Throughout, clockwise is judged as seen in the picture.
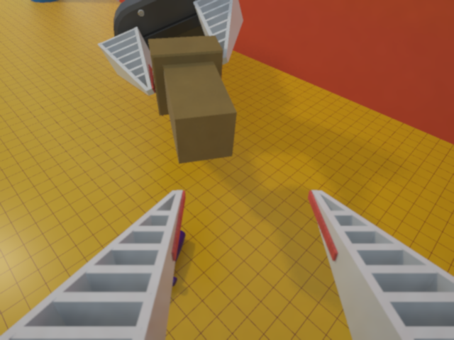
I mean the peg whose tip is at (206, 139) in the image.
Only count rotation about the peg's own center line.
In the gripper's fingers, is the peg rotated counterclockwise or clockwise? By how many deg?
20° clockwise
